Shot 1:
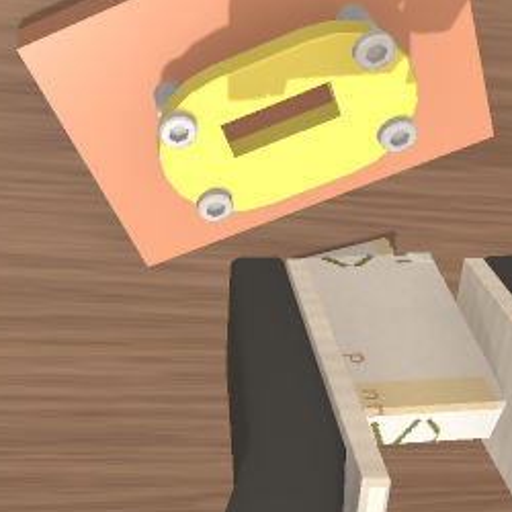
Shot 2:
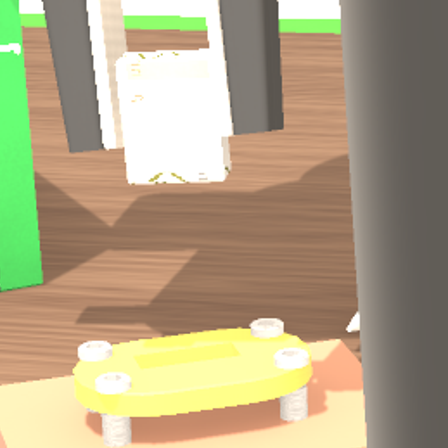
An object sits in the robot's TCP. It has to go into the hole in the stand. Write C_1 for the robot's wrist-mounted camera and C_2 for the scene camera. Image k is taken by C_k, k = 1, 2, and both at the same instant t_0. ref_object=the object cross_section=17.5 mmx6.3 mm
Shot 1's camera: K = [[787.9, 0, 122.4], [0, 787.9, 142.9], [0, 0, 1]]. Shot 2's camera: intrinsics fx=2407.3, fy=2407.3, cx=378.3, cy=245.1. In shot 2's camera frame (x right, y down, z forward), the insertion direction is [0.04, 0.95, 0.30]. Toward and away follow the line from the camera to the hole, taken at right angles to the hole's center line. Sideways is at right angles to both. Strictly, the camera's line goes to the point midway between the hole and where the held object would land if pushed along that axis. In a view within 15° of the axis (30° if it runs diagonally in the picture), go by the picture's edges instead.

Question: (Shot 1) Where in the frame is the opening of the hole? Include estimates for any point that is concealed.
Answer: x=281, y=120
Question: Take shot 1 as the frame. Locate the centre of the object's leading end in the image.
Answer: x=355, y=270
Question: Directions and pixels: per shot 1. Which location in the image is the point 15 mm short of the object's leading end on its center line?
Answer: x=395, y=366
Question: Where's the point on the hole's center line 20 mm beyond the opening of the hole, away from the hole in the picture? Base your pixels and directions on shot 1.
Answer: x=317, y=200
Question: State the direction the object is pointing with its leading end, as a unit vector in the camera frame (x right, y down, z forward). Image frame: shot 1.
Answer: [-0.06, -0.60, 0.80]
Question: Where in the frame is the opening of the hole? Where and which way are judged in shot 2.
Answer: x=186, y=355
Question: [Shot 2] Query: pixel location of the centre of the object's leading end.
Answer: x=180, y=178
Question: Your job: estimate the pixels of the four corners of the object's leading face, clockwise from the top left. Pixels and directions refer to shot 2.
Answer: x=138, y=176, x=227, y=173, x=222, y=181, x=131, y=184
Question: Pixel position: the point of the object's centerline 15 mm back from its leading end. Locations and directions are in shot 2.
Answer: x=172, y=97
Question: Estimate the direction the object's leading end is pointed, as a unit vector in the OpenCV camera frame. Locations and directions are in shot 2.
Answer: [0.07, 0.95, 0.31]
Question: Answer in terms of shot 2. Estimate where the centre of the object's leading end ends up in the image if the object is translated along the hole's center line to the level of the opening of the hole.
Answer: x=191, y=356
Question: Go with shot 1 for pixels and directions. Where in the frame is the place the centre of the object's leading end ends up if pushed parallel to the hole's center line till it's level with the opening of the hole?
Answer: x=286, y=122
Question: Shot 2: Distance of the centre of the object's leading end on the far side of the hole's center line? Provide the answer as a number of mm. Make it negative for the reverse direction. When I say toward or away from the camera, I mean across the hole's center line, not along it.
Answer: -1
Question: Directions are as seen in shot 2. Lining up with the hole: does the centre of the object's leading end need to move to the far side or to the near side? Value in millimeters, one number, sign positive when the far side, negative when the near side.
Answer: 1
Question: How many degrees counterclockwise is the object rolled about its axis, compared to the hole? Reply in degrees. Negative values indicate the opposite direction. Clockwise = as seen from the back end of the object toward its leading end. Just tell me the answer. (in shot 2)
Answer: -23
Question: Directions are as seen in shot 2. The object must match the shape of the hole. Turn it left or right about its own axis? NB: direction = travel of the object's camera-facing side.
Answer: right
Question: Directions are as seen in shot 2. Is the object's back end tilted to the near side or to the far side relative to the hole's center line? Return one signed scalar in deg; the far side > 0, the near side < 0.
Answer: 0
